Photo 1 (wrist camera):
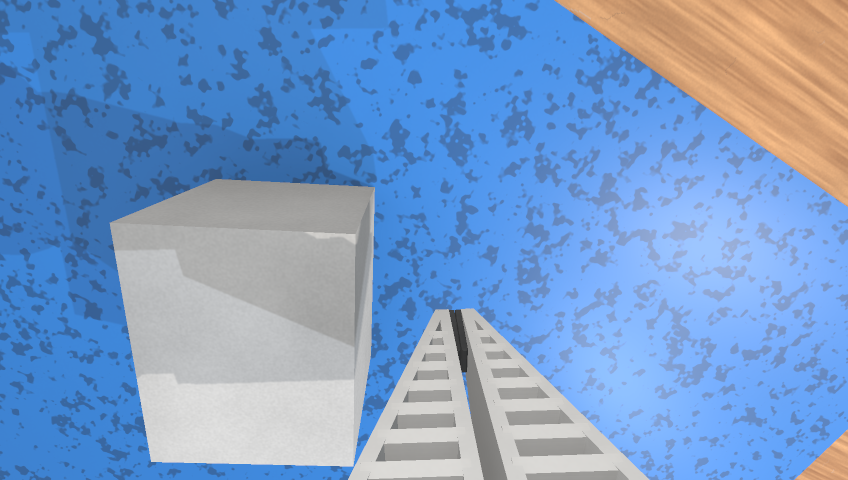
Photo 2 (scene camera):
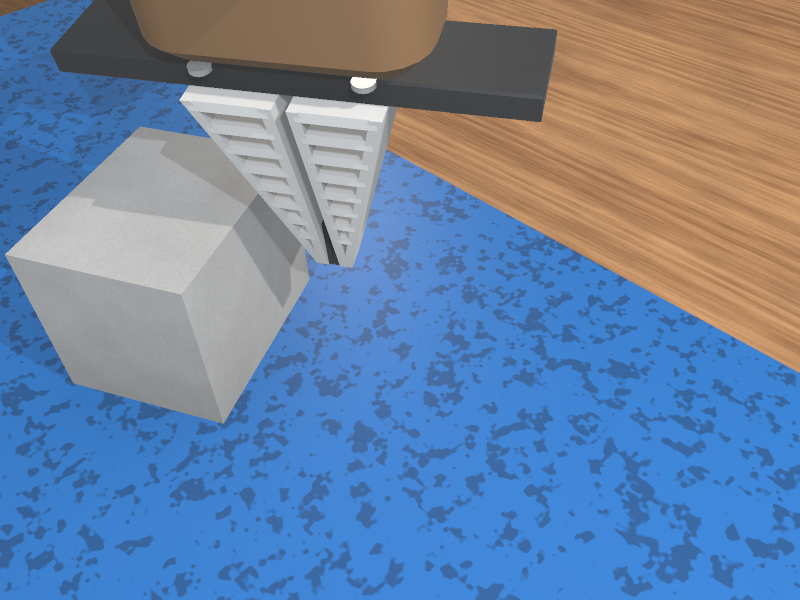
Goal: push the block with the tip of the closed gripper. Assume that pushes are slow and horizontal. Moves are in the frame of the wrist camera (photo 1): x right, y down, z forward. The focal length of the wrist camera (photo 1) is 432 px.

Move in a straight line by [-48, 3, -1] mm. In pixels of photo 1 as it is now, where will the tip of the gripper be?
[271, 330]

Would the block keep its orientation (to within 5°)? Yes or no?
Yes
